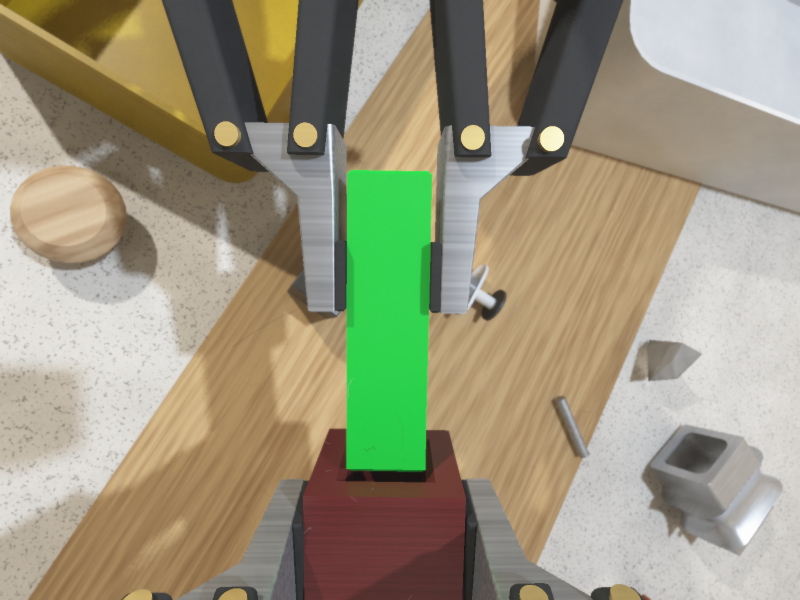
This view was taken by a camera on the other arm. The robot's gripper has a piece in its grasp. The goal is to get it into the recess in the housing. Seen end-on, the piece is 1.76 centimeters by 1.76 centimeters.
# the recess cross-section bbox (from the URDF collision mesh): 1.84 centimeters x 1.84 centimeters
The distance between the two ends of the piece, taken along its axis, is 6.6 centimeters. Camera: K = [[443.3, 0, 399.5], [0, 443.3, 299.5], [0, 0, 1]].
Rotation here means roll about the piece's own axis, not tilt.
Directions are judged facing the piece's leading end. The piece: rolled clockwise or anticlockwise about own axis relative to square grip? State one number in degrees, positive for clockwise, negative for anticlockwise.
0

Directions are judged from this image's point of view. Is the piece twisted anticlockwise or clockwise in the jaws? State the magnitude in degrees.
0 degrees
